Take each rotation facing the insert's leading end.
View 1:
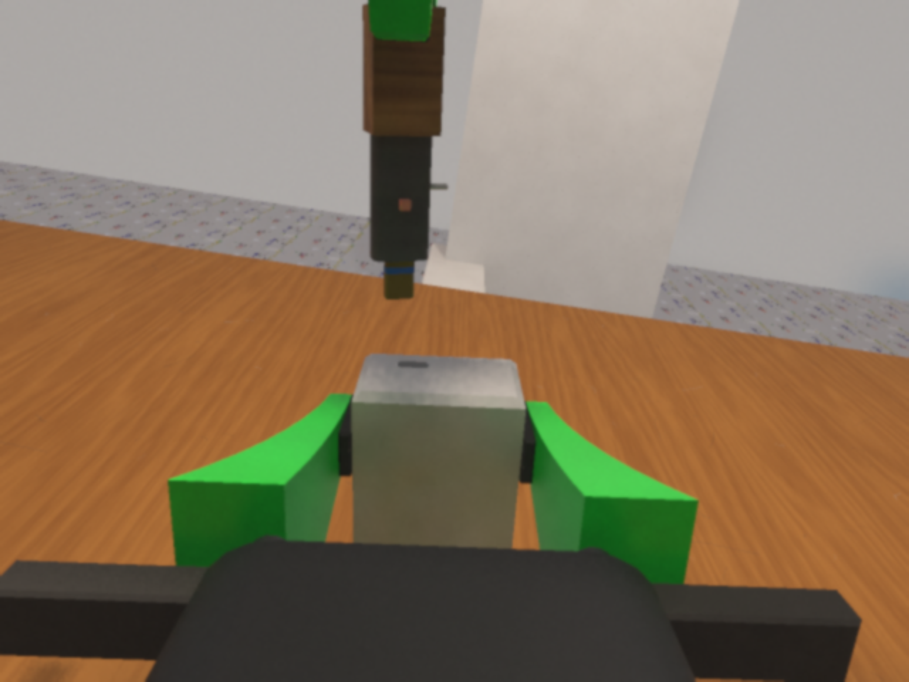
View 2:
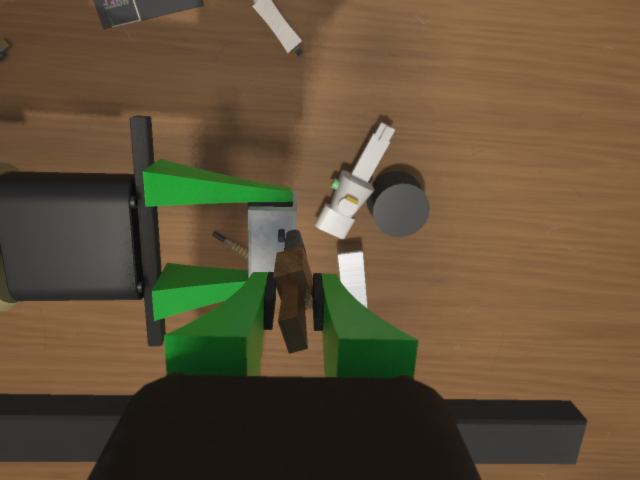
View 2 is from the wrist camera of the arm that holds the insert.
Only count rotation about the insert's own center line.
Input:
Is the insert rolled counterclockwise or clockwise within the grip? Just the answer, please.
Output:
Clockwise
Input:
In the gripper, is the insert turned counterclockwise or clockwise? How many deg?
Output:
18.0° clockwise
